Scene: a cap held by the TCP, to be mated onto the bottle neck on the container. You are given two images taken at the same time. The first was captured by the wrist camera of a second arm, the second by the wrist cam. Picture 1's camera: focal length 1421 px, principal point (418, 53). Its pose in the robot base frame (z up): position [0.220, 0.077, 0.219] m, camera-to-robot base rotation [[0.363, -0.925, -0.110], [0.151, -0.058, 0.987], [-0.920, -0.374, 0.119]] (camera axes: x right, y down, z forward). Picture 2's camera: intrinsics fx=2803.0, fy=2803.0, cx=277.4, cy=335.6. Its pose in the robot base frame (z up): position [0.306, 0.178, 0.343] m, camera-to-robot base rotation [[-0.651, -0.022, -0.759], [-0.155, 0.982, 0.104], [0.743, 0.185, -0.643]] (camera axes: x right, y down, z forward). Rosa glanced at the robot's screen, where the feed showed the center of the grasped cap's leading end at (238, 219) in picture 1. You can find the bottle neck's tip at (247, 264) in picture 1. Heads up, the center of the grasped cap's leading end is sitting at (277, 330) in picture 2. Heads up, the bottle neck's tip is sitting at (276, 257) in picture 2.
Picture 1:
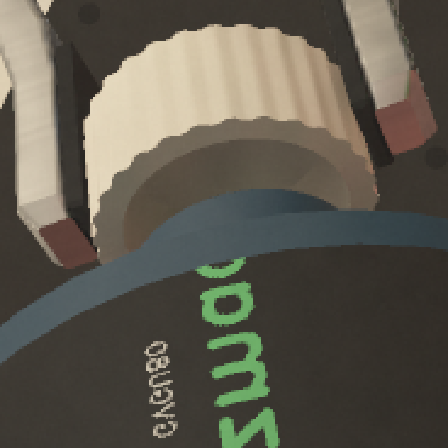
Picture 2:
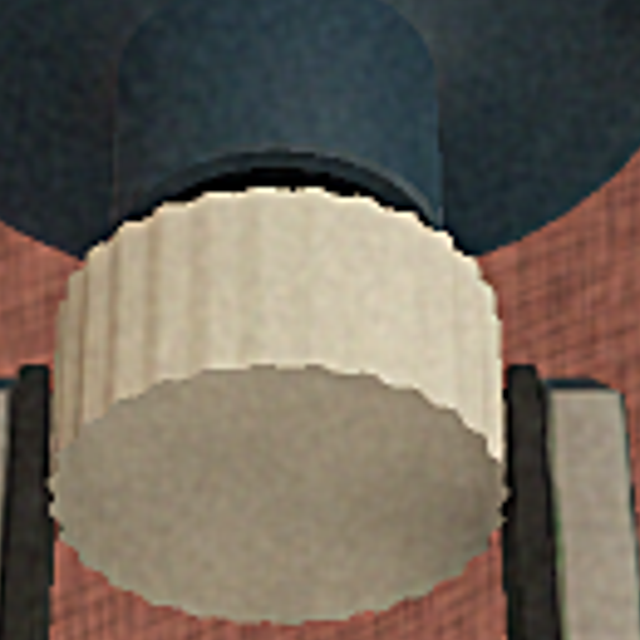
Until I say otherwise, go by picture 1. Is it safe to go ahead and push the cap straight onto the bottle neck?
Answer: Yes. It's lined up and straight, so guide it straight on.
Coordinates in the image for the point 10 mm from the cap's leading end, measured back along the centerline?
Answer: (223, 138)
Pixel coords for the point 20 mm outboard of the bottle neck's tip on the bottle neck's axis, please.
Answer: (217, 101)
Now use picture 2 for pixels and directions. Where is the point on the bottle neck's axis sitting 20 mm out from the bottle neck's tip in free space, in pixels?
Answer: (276, 553)
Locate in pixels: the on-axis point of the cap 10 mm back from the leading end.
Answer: (277, 477)
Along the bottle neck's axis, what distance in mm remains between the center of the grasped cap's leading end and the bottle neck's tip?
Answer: 5.2 mm
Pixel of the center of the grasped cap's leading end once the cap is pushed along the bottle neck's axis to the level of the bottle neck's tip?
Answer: (277, 258)
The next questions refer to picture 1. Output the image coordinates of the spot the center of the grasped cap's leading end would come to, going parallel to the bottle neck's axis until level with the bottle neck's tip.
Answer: (246, 265)
